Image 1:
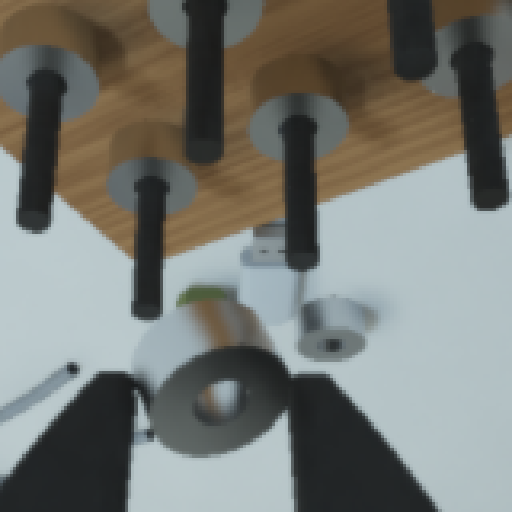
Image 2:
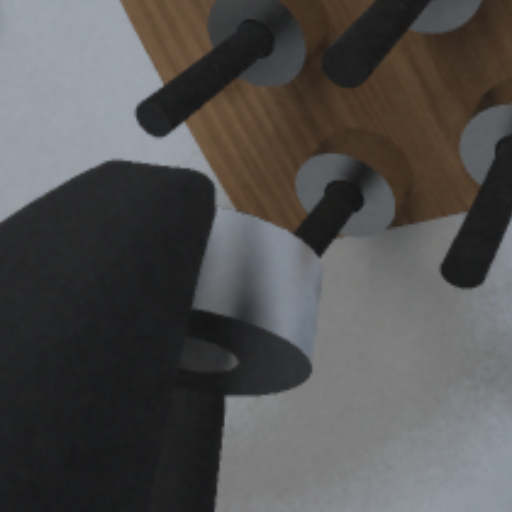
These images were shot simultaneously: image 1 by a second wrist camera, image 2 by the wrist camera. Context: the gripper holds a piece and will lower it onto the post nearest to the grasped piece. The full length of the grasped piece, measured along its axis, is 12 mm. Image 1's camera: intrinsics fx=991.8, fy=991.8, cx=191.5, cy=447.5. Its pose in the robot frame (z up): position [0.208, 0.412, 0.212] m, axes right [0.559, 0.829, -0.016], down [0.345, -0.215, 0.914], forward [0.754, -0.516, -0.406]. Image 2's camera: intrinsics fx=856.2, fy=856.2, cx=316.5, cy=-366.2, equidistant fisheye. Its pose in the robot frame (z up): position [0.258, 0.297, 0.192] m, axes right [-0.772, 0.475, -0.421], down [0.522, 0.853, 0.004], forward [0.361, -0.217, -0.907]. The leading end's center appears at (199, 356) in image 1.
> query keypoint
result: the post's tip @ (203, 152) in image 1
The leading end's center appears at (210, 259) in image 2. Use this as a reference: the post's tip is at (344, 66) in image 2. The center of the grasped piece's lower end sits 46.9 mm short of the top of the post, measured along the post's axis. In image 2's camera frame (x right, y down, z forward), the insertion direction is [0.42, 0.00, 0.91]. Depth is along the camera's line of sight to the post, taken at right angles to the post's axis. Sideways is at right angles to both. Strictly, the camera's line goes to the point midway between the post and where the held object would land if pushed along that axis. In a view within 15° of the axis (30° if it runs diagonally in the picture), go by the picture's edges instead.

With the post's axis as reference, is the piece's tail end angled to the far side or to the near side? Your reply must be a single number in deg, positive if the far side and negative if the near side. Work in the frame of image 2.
6
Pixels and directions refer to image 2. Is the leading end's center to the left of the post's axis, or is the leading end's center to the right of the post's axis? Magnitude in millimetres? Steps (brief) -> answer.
Leading end at (210, 259), post at (344, 66)
Gap along the axis ≈ 46.9 mm
Pushed straight on, it lands at (376, 73)
Its miss has a component of 27.9 px right
Scale that way ≈ 6.61 px/mm
Offset = 27.9 / 6.61 = 4.2 mm
Answer: 4.2 mm right
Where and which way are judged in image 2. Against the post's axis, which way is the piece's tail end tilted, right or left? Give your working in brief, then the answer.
Leading end at (210, 259)
10 mm back along its center line: (192, 338)
If it were straight, that would be at (156, 312)
The difference has a component of 43.9 px right
At about 10.11 px/mm, that's 43.9 / 10.11 = 4.3 mm
Its tail end leans asin(4.3 / 10) = 25° that way, so its leading end points left
Answer: Right
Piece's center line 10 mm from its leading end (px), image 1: (218, 395)
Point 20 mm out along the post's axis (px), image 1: (202, 239)
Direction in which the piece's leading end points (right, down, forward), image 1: [-0.28, -0.69, 0.66]
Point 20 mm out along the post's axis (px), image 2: (283, 131)
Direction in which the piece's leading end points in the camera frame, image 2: [0.09, -0.32, 0.94]
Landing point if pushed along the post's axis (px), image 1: (203, 133)
